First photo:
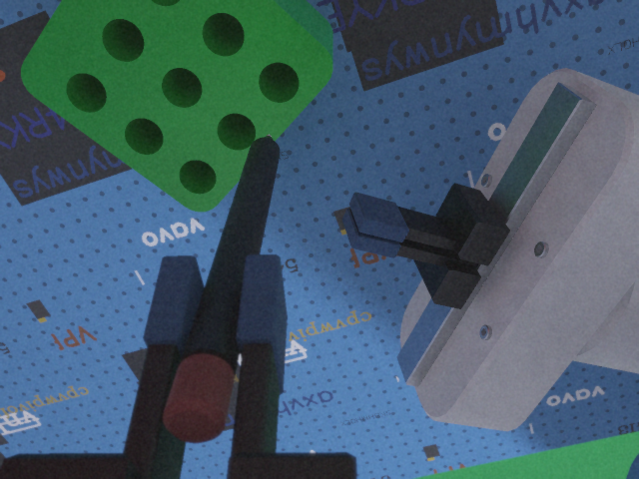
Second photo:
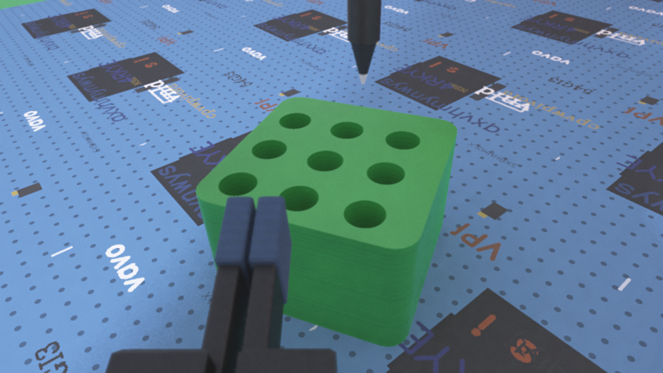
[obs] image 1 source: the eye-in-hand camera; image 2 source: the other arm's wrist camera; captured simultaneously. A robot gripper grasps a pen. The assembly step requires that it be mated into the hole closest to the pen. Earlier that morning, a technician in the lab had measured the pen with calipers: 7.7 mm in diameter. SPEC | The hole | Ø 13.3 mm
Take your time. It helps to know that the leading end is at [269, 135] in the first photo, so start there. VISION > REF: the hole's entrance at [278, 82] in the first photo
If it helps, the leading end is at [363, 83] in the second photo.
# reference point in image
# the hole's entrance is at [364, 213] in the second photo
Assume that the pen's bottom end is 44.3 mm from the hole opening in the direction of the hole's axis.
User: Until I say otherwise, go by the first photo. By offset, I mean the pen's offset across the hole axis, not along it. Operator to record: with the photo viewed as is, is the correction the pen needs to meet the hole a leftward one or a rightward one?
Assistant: Leftward
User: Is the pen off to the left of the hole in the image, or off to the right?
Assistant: It's off to the right.
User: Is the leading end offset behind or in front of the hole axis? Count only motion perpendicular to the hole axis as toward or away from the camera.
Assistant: behind
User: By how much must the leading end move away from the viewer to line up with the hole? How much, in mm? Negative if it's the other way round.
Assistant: -1.4
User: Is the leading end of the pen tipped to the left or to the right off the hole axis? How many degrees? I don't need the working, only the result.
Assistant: 0°
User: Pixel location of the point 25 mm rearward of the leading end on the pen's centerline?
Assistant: [259, 174]
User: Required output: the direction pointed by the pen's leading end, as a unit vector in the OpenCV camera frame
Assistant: [0.02, -0.51, 0.86]
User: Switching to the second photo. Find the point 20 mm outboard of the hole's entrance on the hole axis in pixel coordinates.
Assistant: [366, 160]
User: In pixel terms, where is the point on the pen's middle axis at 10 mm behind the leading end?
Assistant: [363, 44]
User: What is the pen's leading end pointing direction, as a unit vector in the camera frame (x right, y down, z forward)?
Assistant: [0.03, 0.79, 0.61]
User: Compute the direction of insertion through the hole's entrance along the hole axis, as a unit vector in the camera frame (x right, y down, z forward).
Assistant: [0.03, 0.79, 0.61]
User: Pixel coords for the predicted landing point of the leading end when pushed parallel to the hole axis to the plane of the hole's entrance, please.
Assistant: [360, 216]
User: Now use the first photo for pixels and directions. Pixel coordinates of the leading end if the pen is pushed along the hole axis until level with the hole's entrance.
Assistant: [281, 88]
